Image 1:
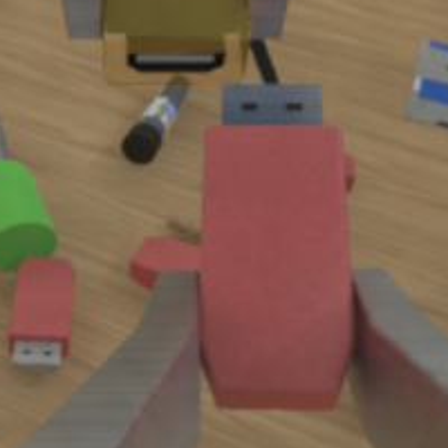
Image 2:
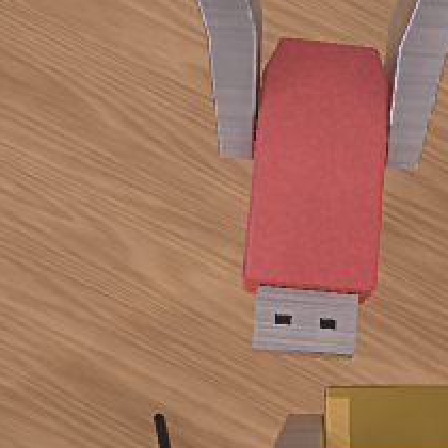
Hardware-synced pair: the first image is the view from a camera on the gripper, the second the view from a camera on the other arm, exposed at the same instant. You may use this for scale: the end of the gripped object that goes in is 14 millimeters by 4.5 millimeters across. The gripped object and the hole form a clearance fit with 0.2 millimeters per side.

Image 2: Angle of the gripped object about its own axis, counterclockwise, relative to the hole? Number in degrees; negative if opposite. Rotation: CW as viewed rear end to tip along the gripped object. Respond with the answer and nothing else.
6
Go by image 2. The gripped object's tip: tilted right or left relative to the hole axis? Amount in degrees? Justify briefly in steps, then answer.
Tip at x=302, y=354
30 mm back along its center line: x=319, y=152
If it were straight, that would be at x=301, y=154
The difference has a component of 17.5 px right
At about 6.81 px/mm, that's 17.5 / 6.81 = 2.6 mm
Its rear end leans asin(2.6 / 30) = 5° that way, so its tip points left
Answer: left, 5 degrees
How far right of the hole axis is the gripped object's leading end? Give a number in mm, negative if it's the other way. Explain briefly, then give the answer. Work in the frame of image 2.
Tip at x=302, y=354, hole at x=401, y=391
Gap along the axis ≈ 5.2 mm
Pushed straight in, it lands at x=302, y=392
Its miss has a component of 99.0 px left
Scale that way ≈ 7.3 px/mm
Offset = 99.0 / 7.3 = 13.6 mm
Answer: -13.6
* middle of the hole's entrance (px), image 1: x=175, y=63
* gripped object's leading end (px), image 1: x=270, y=92
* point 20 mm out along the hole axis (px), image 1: x=181, y=183
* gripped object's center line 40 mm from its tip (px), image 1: x=275, y=356
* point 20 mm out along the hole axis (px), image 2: x=397, y=252
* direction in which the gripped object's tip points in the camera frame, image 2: [-0.08, 0.98, -0.21]
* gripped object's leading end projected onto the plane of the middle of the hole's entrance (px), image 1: x=267, y=63
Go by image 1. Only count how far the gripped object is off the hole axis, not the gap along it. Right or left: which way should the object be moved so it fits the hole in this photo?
left
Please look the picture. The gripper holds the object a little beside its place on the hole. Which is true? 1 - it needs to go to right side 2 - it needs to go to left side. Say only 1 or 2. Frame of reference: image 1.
2
